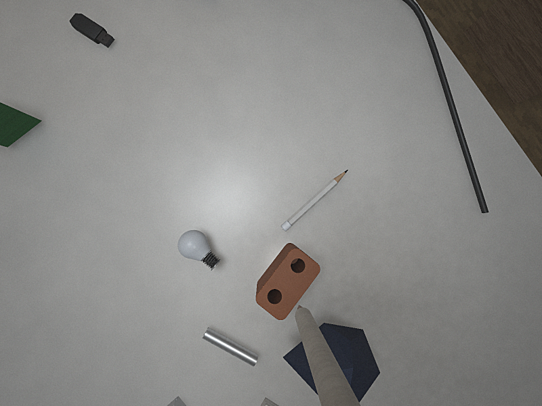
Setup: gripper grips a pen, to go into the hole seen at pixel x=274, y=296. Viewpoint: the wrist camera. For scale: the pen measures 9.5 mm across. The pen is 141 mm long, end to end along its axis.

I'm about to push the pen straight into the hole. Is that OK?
No. Tilt the pen's back end 6° away from the viewer, pivoting on its leading end. Move the pen 15.6 mm to the left and 5.1 mm away from the viewer. Then guide it straight in.
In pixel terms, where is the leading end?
(298, 305)
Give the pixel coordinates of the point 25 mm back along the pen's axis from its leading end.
(304, 319)
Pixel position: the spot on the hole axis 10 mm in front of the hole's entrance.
(275, 301)
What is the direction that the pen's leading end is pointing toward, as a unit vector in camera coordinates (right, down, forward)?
[0.00, 0.17, 0.99]
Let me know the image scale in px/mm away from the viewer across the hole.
1.2
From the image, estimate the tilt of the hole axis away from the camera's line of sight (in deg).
20°
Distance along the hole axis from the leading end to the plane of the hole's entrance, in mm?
42.7 mm
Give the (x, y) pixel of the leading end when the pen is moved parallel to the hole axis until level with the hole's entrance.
(290, 285)
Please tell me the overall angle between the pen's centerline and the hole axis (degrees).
6°
